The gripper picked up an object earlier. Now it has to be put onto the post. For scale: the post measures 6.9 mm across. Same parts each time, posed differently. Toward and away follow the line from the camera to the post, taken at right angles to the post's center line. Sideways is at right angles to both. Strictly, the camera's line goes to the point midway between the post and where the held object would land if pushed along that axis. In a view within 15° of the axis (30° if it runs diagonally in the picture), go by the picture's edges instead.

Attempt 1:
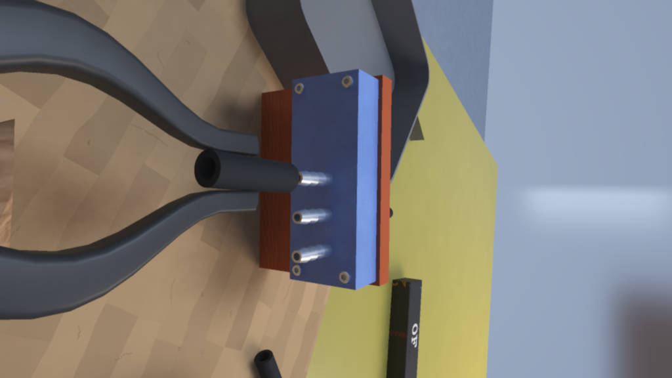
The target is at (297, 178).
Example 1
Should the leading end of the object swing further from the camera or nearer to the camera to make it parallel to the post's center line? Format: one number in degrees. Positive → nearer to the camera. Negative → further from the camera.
0
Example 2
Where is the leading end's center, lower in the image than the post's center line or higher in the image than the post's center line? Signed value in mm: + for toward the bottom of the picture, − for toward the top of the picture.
0.1
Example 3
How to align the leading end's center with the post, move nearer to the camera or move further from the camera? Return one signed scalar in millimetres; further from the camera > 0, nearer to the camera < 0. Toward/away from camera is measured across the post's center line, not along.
8.0
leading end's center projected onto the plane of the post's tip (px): (312, 179)
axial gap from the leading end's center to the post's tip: 17.1 mm

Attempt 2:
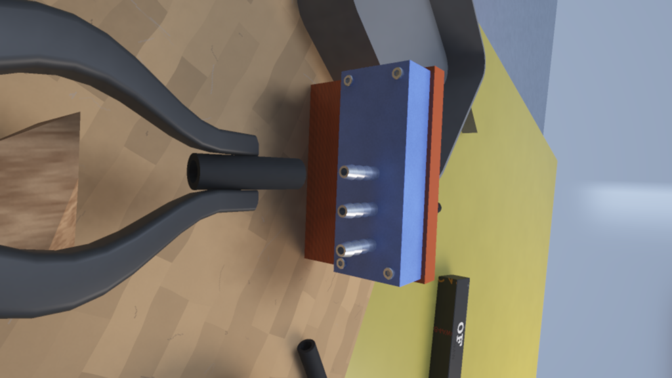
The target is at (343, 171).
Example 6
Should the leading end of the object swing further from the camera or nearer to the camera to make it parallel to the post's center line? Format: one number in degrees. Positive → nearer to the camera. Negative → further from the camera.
-12
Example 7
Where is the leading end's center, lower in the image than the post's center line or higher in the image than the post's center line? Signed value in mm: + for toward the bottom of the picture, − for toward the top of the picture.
1.8
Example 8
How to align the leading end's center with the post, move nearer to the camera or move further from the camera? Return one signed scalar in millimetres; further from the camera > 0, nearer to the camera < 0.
-0.7
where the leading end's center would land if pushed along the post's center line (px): (342, 175)
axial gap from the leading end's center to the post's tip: 27.9 mm

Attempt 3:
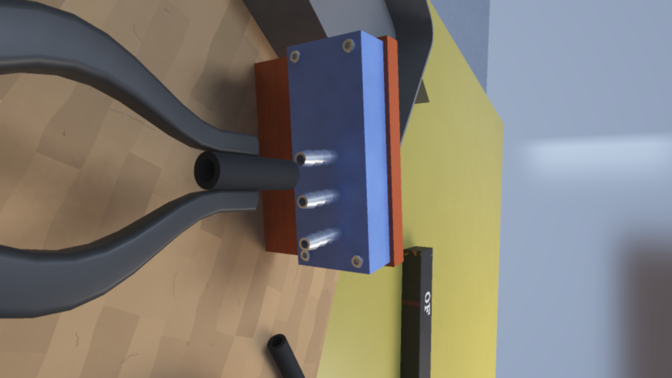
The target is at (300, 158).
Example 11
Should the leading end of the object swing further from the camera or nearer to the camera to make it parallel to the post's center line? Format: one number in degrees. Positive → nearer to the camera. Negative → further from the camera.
1
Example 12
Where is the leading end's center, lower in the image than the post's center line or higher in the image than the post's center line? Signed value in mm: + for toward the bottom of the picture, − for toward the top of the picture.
5.9
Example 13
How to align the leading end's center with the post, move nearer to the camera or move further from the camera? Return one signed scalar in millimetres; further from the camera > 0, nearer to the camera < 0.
-2.8
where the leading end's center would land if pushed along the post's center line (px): (295, 174)
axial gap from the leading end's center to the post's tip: 5.0 mm

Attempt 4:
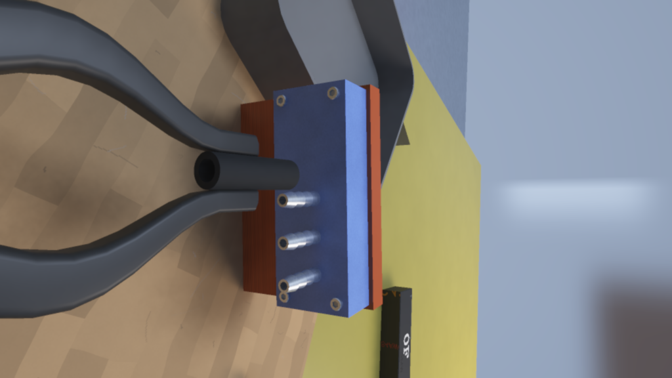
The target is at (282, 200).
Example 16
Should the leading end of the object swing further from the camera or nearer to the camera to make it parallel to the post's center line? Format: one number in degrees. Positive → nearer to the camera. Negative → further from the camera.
-2
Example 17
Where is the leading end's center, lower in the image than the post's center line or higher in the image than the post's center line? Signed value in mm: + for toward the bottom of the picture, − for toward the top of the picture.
-9.9
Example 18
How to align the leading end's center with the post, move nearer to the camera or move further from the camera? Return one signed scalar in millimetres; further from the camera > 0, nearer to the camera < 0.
4.5
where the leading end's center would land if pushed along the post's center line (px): (291, 175)
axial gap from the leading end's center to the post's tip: 2.5 mm

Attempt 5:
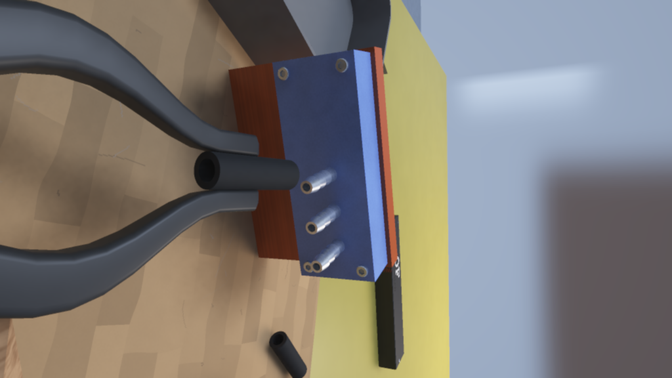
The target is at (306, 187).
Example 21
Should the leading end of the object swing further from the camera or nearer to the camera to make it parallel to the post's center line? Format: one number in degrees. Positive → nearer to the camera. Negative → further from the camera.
-2
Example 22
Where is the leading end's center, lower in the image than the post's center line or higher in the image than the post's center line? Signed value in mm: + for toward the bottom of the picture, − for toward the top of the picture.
-7.5
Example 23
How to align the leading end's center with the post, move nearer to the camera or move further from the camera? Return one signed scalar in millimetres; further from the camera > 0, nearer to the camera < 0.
-2.0
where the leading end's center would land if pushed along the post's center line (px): (294, 172)
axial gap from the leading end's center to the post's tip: 5.0 mm

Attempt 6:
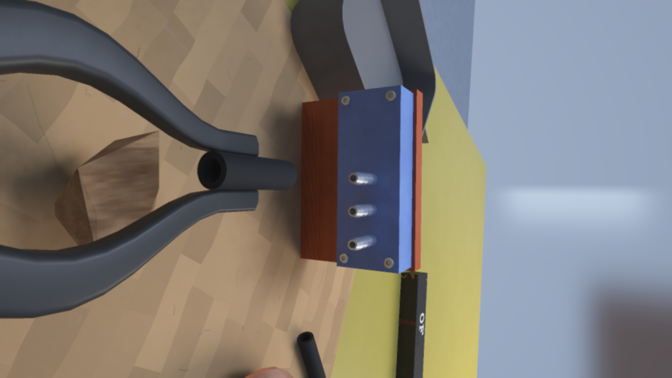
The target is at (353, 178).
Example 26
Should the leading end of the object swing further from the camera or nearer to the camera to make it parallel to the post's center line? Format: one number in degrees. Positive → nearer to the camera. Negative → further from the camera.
3
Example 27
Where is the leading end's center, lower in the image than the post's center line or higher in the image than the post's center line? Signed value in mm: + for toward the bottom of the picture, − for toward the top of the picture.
0.6
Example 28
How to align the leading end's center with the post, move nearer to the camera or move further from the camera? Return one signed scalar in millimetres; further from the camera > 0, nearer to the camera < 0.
-1.6
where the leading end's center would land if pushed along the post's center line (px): (350, 179)
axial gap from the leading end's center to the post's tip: 56.2 mm

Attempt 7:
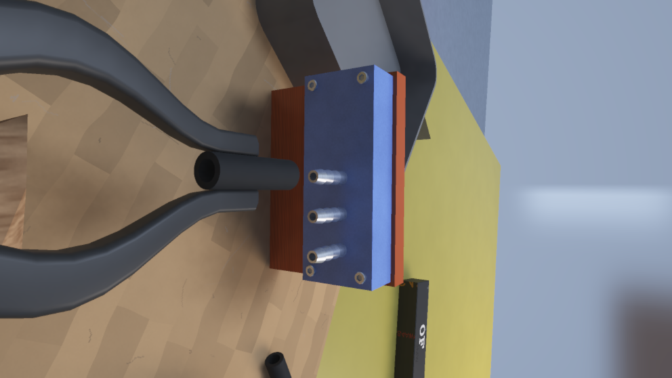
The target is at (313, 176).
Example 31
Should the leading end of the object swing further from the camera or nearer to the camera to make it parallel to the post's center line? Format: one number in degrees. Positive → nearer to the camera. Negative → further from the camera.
0
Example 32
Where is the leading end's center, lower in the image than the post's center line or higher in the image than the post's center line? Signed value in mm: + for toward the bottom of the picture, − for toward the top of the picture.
0.0
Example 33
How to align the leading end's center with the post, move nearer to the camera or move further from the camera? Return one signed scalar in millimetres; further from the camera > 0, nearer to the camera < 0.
0.0
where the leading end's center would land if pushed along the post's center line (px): (313, 176)
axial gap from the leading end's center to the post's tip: 17.1 mm

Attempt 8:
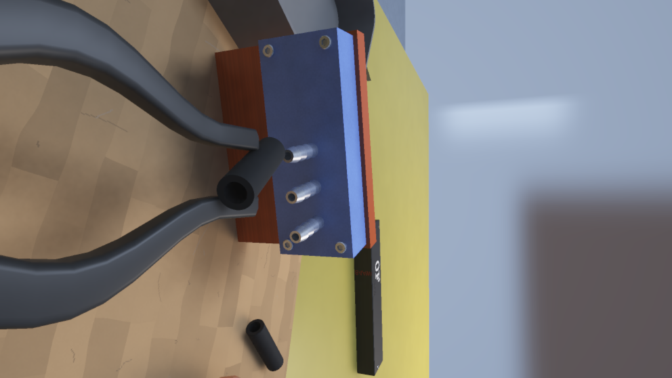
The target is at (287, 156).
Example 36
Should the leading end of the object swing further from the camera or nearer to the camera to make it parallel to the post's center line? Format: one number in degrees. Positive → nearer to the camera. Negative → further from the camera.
10
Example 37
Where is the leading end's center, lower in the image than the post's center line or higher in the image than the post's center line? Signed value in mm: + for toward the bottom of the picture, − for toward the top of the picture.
-3.4
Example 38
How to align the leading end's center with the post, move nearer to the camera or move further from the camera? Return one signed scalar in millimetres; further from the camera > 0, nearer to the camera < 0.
-2.8
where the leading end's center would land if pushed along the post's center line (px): (279, 149)
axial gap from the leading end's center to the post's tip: 7.3 mm
